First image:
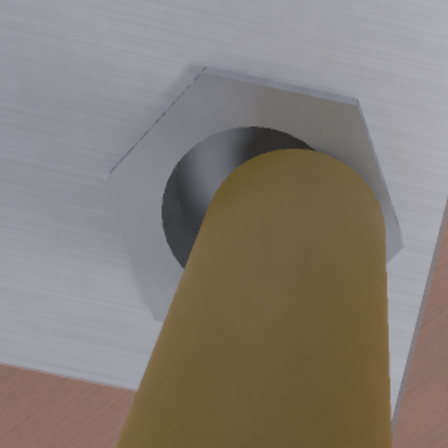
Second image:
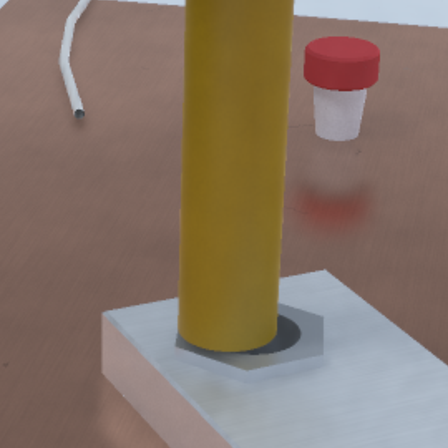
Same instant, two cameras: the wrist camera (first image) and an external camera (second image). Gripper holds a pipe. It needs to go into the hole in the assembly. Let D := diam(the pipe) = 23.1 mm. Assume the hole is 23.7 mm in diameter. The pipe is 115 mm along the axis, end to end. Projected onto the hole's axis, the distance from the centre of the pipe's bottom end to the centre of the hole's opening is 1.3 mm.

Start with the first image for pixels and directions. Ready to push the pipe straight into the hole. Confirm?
Not yet. Move the pipe 5.7 mm to the left and 1.0 mm toward the viewer. Then slide it straight in.
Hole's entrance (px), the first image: (253, 215)
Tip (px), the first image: (295, 235)
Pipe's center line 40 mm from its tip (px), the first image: (269, 385)
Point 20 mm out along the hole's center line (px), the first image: (236, 276)
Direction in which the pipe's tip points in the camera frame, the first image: [0.00, -0.23, 0.97]
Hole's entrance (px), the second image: (250, 331)
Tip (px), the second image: (227, 328)
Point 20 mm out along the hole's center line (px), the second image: (254, 253)
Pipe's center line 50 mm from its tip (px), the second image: (234, 126)
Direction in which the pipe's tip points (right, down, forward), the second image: [-0.02, 0.88, 0.48]
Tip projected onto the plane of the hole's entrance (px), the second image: (227, 333)
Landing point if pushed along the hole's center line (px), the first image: (295, 231)
